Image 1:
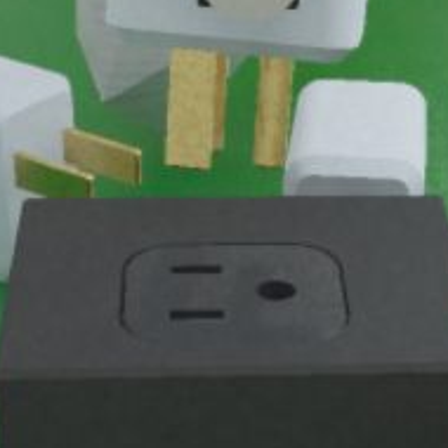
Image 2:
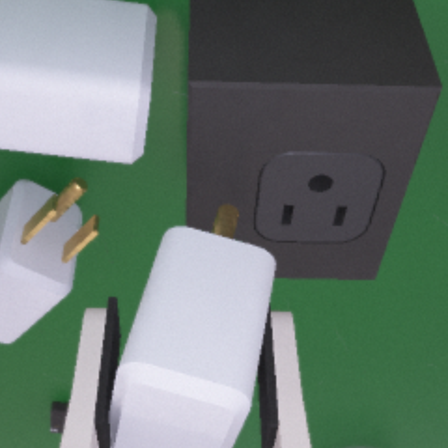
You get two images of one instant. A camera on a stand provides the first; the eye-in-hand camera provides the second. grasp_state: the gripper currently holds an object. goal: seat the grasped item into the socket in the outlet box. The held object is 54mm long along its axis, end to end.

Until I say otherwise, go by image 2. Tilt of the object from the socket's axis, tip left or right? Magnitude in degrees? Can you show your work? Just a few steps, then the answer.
Tip at [223, 228]
50 mm back along its center line: [173, 420]
If it were straight, that would be at [227, 435]
The difference has a component of 50.3 px left
At about 5.49 px/mm, that's 50.3 / 5.49 = 9.2 mm
Its rear end leans asin(9.2 / 50) = 11° that way, so its tip points right
Answer: right, 11 degrees
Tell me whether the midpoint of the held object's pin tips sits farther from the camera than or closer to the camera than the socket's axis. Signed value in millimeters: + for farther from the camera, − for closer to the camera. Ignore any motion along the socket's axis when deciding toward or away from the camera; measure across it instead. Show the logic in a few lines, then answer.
Image 2: tip at [223, 228], socket at [316, 201]
Image 1: tip at [229, 161], socket at [233, 291]
Let g be the gap along the axis, d the offset away from image 2's camera, and s the offset to the right in image 2
s ≈ -22.0 mm
In image 2 it looks 3.3 mm out along the axis: 0.74 g + 0.67 d + 0.06 s = 3.3
In image 1 it looks -0.5 mm across the axis (right is positive): -0.99 d + 0.17 s = -0.5
Solving: g = 9.2 mm, d = -3.3 mm
Answer: -3.3
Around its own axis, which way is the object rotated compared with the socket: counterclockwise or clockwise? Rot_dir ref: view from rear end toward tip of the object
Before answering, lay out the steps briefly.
Across its tip, its midline runs from [193, 220] to [253, 237]
Matched to the socket, that would run from [192, 223] to [254, 234]
So it's rolled about 9° clockwise
Answer: clockwise
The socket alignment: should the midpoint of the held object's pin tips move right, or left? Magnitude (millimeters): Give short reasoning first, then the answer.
Tip at [223, 228], socket at [316, 201]
Gap along the axis ≈ 9.3 mm
Pushed straight in, it lands at [222, 199]
Its miss has a component of 93.7 px left
Scale that way ≈ 4.26 px/mm
Offset = 93.7 / 4.26 = 22.0 mm
Answer: right, 22.0 mm
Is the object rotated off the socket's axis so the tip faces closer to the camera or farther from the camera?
farther
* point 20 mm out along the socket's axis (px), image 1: [232, 157]
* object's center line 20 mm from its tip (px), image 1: [238, 23]
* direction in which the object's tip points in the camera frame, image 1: [-0.09, 0.93, 0.37]
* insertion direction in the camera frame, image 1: [-0.03, 0.83, 0.55]
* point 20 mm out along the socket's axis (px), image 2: [325, 268]
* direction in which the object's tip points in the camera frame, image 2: [0.20, -0.70, 0.69]
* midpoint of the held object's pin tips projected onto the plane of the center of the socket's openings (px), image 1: [229, 219]
